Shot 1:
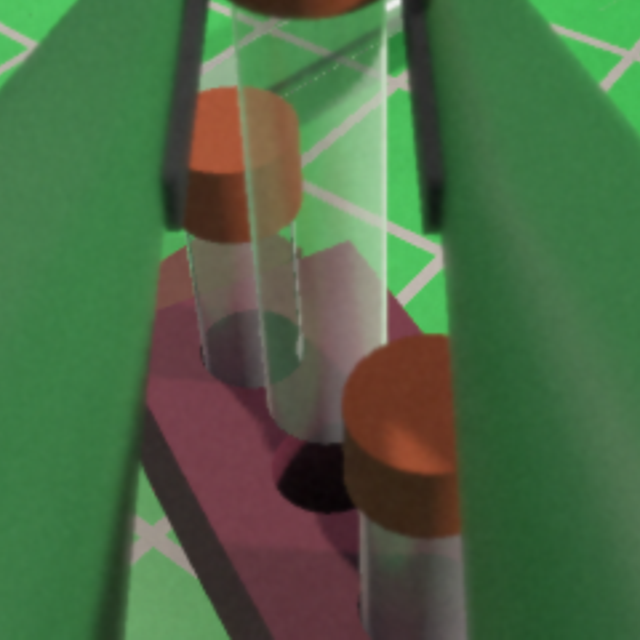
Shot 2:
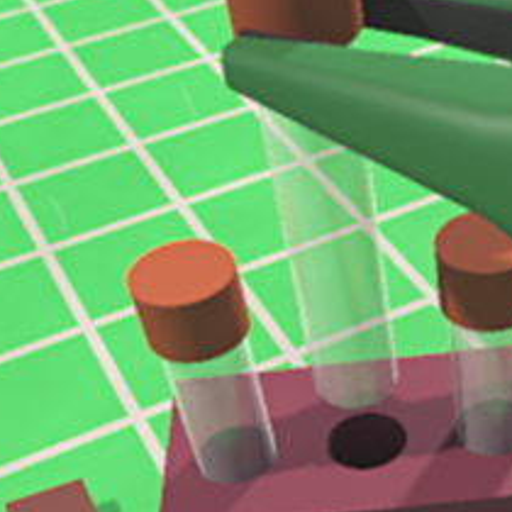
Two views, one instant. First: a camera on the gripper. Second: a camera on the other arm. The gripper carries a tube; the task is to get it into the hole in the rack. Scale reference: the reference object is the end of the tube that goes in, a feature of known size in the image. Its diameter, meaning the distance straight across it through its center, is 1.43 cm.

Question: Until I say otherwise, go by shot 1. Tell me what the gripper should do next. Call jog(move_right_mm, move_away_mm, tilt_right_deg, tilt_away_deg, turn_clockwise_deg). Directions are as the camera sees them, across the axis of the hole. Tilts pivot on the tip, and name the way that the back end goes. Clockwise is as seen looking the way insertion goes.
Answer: jog(-0.1, 0.0, 0, 0, 0)
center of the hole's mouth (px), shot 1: (329, 466)
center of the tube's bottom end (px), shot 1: (326, 402)
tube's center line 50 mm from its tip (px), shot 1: (311, 74)
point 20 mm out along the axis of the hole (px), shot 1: (324, 371)
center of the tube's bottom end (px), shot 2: (357, 383)
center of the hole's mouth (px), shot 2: (366, 440)
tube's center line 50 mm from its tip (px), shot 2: (312, 115)
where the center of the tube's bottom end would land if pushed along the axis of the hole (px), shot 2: (366, 440)
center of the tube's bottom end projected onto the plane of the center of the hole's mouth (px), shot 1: (330, 466)
